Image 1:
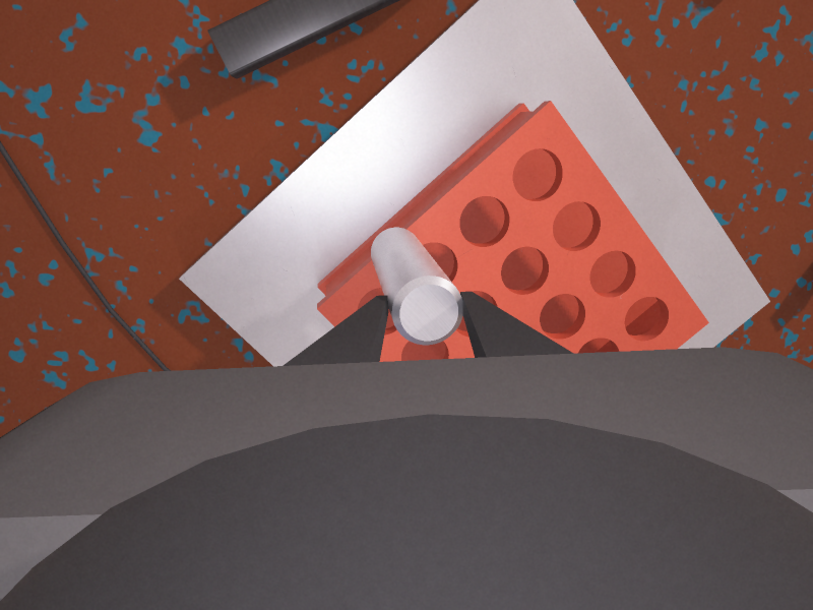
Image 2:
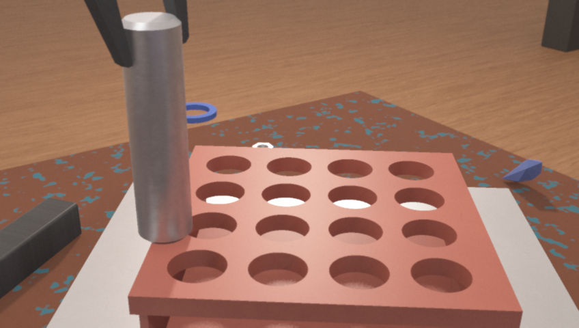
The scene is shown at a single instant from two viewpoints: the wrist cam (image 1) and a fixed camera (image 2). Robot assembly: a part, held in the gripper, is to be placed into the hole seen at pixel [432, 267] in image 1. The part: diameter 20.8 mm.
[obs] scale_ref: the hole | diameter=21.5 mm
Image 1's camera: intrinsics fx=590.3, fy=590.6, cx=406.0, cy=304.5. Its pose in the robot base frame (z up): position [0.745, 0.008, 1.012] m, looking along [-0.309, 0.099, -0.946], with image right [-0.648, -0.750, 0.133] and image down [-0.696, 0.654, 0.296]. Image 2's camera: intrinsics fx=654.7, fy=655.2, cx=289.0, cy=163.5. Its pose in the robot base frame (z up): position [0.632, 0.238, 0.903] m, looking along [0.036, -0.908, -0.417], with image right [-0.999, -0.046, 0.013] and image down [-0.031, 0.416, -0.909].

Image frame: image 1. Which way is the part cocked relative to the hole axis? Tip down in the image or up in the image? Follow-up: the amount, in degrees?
0°
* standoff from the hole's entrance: 0 mm
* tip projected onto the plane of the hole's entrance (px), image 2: (165, 233)
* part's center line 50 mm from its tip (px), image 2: (156, 111)
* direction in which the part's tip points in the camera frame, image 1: [-0.13, -0.30, 0.95]
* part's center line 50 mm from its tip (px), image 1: (412, 282)
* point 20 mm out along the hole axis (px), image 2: (208, 179)
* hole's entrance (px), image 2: (210, 225)
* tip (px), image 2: (165, 232)
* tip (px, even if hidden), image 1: (395, 251)
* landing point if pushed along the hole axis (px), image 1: (395, 251)
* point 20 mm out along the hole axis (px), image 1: (441, 279)
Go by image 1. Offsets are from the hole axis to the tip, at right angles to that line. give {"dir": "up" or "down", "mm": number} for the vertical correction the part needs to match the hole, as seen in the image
{"dir": "down", "mm": 7}
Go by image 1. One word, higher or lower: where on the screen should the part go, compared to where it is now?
lower
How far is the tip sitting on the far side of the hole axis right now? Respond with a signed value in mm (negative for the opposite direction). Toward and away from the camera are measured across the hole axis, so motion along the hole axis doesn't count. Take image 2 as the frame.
-4
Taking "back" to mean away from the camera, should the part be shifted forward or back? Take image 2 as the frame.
back
